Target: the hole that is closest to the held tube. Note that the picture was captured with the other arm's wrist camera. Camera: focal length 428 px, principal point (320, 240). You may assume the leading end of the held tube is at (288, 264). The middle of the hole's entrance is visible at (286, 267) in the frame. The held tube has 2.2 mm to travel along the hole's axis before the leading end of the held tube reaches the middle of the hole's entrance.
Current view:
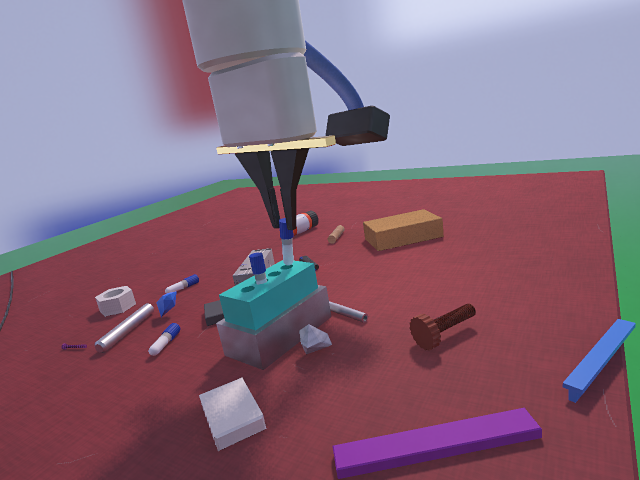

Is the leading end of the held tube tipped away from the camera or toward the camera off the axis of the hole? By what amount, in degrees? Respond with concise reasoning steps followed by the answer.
If it were straight, the held tube would be seen about 70° from end-on
It's seen about 62° from end-on
Its top leans 70 - 62 = 8° toward the camera, so its leading end points away from the camera
Final answer: away, 8 deg

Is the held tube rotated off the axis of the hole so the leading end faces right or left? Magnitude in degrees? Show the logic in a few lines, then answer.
Leading end at (288, 264)
30 mm back along its center line: (286, 230)
If it were straight, that would be at (281, 229)
The difference has a component of 4.3 px right
At about 1.3 px/mm, that's 4.3 / 1.3 = 3.3 mm
Its top leans asin(3.3 / 30) = 6° that way, so its leading end points left
Final answer: left, 6 deg

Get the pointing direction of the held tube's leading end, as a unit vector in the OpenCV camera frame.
[0.03, 0.91, 0.42]

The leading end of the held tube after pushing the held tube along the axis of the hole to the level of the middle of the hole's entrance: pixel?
(289, 267)

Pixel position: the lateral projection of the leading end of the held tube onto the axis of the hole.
(286, 264)
